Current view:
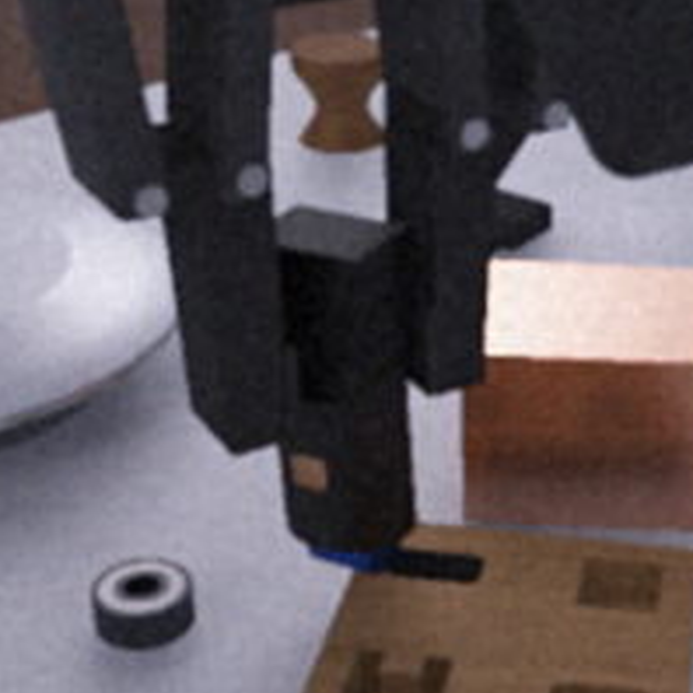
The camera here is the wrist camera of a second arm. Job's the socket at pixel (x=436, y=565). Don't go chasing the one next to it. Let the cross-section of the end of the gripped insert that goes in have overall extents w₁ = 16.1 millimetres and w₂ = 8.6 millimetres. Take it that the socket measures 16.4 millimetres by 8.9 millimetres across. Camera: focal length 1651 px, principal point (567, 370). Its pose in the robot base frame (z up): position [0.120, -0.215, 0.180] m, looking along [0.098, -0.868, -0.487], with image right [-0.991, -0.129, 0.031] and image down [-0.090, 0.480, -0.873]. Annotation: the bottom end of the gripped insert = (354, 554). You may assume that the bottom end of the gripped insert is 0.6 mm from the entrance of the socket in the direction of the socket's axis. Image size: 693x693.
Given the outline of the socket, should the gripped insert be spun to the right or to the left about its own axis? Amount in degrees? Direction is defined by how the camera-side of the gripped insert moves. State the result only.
right, 20°
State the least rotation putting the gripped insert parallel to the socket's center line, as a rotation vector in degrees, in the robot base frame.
[-1, -3, 0]
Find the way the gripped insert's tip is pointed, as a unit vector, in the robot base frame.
[-0.05, 0.02, -1.00]
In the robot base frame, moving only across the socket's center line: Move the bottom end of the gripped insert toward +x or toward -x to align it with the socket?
-x
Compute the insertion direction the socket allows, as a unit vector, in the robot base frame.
[0.00, 0.00, -1.00]
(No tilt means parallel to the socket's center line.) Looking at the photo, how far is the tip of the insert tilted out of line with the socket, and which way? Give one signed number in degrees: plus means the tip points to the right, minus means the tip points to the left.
3°
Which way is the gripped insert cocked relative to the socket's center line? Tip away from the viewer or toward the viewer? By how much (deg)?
toward, 2°
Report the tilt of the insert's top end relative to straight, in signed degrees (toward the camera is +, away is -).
-2°
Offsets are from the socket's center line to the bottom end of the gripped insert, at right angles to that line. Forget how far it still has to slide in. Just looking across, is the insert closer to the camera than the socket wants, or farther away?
farther away
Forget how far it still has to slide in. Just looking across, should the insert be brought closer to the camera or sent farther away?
closer
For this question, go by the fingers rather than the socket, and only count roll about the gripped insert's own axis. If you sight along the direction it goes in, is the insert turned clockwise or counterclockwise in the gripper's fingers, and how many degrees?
Counterclockwise, 29 degrees
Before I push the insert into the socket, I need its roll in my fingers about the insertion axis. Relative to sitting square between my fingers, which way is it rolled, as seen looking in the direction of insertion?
Counterclockwise
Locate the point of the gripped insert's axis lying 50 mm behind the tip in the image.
(330, 295)
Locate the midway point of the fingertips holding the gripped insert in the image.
(341, 396)
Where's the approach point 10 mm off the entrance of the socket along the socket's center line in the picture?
(435, 518)
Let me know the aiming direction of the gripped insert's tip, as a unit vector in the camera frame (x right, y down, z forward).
[0.02, 0.88, 0.47]
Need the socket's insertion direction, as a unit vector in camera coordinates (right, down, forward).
[-0.03, 0.87, 0.49]
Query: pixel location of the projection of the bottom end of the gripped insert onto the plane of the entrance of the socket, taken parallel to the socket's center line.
(354, 557)
